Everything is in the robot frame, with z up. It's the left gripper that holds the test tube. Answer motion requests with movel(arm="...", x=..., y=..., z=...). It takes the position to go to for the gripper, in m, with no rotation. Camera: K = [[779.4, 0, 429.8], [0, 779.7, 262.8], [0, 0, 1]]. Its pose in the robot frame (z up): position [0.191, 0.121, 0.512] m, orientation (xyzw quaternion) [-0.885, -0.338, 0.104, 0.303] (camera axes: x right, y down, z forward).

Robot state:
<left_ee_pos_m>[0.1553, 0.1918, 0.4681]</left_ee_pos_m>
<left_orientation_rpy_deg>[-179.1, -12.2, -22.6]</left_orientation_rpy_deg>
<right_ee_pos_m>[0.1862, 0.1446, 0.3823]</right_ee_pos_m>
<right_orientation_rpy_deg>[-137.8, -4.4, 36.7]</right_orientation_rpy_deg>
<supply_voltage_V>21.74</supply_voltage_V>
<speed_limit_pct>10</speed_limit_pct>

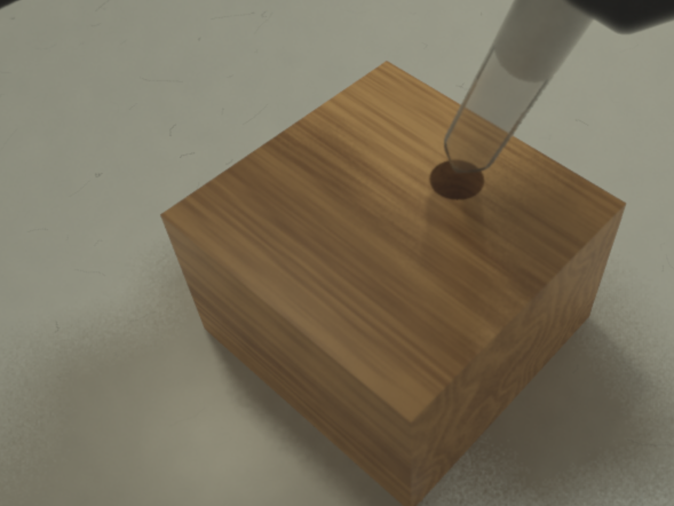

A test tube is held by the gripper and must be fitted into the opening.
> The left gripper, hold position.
movel(arm="left", x=0.1553, y=0.1918, z=0.4681)
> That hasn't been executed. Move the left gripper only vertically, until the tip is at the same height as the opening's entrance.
movel(arm="left", x=0.1553, y=0.1918, z=0.4646)
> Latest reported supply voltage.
21.74 V
